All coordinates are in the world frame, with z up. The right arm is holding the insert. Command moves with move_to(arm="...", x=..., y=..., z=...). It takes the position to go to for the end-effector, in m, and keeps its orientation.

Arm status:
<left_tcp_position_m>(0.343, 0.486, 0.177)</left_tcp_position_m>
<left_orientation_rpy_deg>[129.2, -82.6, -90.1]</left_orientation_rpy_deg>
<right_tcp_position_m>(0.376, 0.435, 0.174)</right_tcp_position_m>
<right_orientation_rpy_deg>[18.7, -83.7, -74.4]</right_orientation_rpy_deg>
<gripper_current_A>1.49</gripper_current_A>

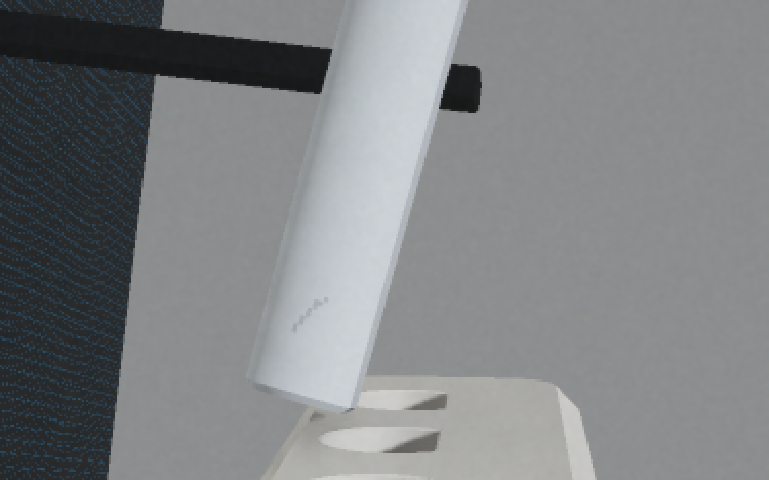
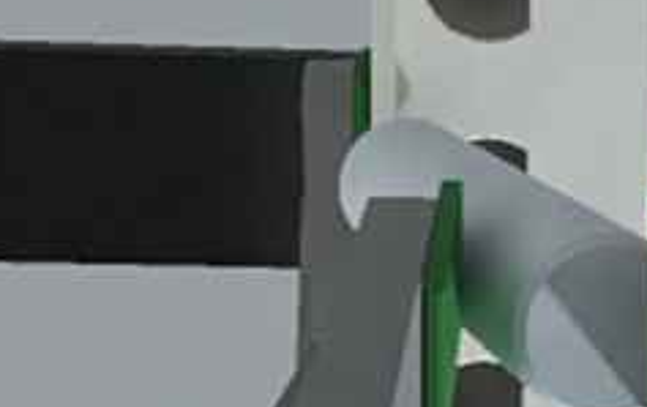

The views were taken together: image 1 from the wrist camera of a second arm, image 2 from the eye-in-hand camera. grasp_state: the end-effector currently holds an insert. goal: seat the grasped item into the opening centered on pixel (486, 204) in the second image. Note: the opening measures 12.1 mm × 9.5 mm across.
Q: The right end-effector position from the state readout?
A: (0.376, 0.435, 0.174)
